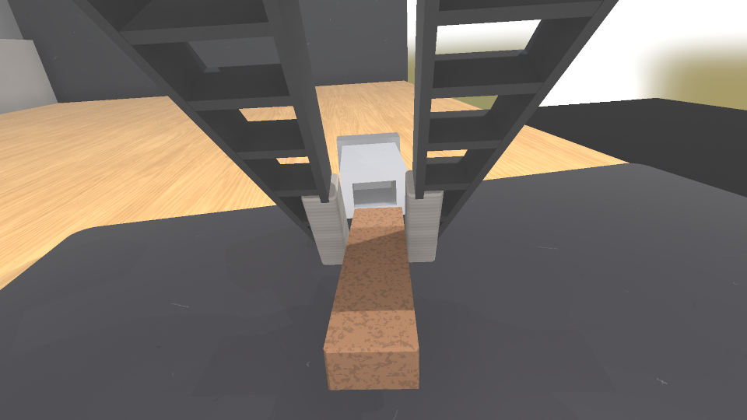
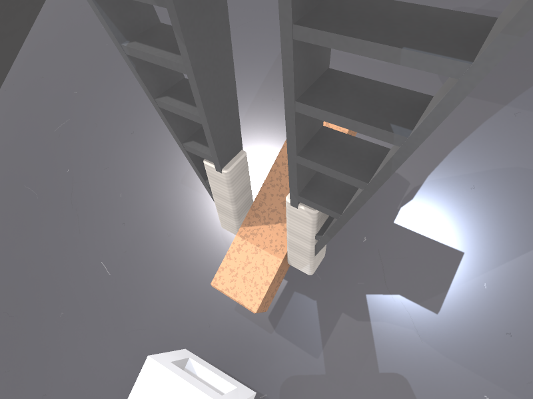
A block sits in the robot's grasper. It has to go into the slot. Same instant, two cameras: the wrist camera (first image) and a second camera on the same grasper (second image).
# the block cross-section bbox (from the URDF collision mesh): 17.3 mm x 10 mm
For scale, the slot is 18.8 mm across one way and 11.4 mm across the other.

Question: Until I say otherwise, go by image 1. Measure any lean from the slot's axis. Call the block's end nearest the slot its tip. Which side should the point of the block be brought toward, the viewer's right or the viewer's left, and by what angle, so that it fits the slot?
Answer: The viewer's left, 4.6°
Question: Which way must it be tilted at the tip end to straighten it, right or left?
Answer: left
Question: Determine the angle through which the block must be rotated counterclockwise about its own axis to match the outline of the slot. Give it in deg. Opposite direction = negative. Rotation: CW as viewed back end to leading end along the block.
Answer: 0.0
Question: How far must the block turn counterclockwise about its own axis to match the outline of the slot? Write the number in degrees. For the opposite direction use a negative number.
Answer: 0.0
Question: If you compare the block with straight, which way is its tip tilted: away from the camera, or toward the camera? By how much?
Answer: Away from the camera, 3.5 degrees
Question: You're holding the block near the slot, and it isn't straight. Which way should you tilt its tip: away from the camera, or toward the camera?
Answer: toward
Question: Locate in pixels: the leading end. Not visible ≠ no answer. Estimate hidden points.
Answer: [378, 219]
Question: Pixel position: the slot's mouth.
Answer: [374, 194]
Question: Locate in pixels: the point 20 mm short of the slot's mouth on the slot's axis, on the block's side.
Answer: [378, 213]
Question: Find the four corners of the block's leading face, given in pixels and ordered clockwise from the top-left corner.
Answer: [356, 209], [400, 207], [401, 230], [357, 231]
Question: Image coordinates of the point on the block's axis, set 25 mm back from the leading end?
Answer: [377, 251]
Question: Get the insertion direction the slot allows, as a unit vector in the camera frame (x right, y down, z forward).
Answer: [-0.06, -0.41, 0.91]
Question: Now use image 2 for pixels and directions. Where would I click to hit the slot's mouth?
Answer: [204, 374]
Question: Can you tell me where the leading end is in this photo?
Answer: [238, 299]
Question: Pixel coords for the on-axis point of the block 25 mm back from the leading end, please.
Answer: [274, 228]
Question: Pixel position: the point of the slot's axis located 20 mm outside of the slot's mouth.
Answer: [232, 311]
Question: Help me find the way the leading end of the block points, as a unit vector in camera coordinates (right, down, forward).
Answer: [-0.46, 0.88, -0.08]
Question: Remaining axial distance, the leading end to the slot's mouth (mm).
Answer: 24.1 mm
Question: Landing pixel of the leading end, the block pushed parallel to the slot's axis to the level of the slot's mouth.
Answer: [205, 374]
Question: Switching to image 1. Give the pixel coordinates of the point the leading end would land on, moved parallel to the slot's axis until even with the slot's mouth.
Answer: [374, 195]
